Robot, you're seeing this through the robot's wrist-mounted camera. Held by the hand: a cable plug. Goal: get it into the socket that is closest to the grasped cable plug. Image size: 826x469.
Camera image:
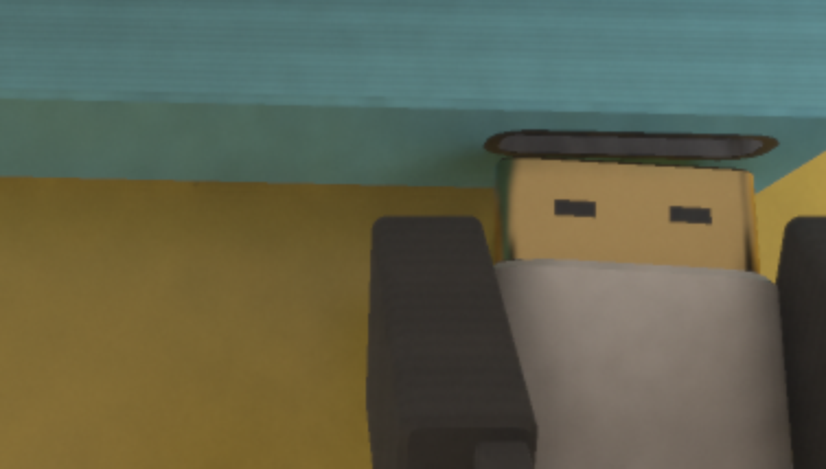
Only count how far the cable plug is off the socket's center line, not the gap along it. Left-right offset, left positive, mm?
0.7 mm
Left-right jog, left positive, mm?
-0.7 mm
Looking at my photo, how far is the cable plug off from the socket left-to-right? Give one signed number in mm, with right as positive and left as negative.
-0.7 mm
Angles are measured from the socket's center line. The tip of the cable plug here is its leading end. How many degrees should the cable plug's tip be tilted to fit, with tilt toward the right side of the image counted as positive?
-2.2°
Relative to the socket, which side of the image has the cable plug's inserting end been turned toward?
Right
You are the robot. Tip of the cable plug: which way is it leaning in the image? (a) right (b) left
a
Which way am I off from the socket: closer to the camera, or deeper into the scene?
Deeper into the scene.
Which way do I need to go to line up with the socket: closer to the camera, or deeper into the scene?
Closer to the camera.
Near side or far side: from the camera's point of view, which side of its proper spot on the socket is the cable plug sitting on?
Far side
